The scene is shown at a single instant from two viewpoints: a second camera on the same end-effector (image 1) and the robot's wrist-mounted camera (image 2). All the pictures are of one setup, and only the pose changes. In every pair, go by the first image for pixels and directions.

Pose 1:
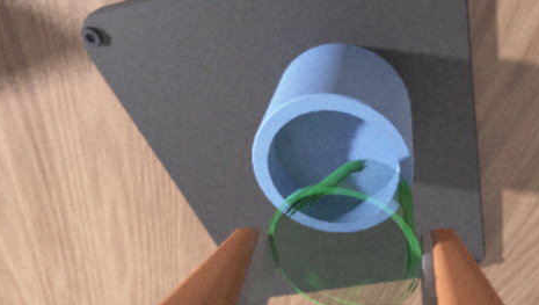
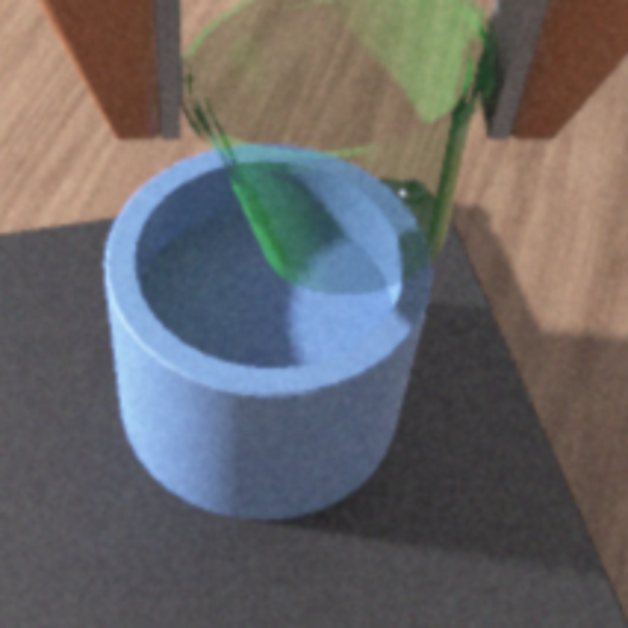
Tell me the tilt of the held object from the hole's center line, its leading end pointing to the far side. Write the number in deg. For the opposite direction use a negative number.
5
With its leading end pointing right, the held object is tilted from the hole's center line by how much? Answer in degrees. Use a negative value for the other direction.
11
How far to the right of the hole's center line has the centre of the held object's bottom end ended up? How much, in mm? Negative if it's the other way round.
10.1
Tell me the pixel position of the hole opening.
(334, 172)

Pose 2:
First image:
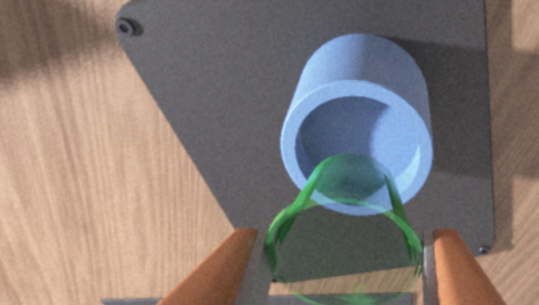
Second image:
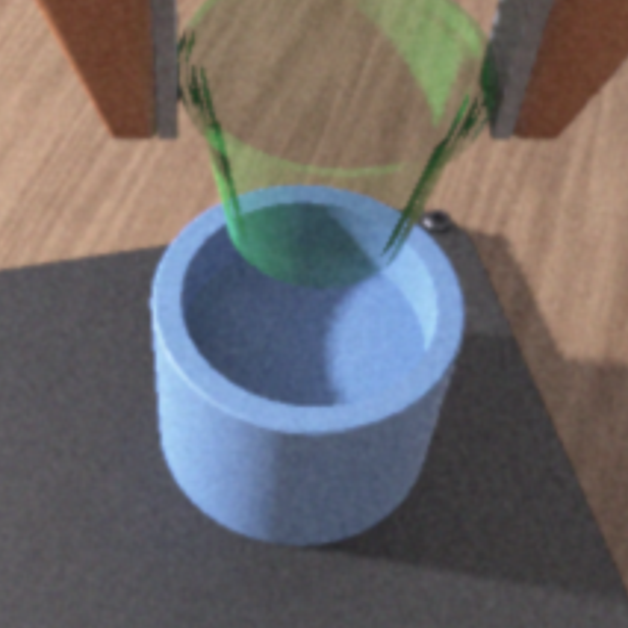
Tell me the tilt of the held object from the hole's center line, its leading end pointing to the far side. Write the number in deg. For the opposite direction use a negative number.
0
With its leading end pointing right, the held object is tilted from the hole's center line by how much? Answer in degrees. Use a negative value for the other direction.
0
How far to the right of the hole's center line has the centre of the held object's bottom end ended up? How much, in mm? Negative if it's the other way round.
0.0
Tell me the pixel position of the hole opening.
(357, 156)
